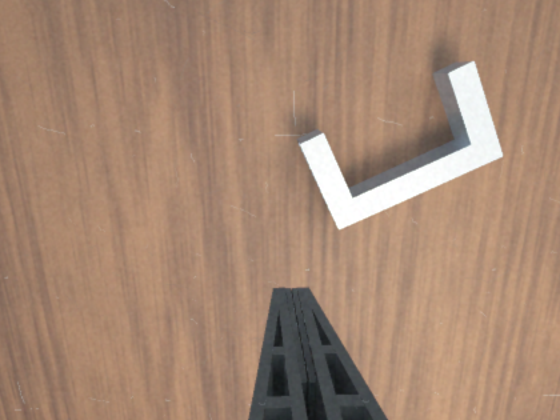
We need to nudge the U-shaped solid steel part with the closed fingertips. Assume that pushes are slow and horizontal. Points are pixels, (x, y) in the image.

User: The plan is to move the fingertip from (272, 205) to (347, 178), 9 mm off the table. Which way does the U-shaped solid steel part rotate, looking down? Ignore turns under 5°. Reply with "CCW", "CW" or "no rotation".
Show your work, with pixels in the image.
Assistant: In the image, it goes mostly right.
The center of mass is at (401, 159).
The push's line passes through the center of mass.
Pushing right, through the center of mass, slides it with almost no turn.
Answer: no rotation
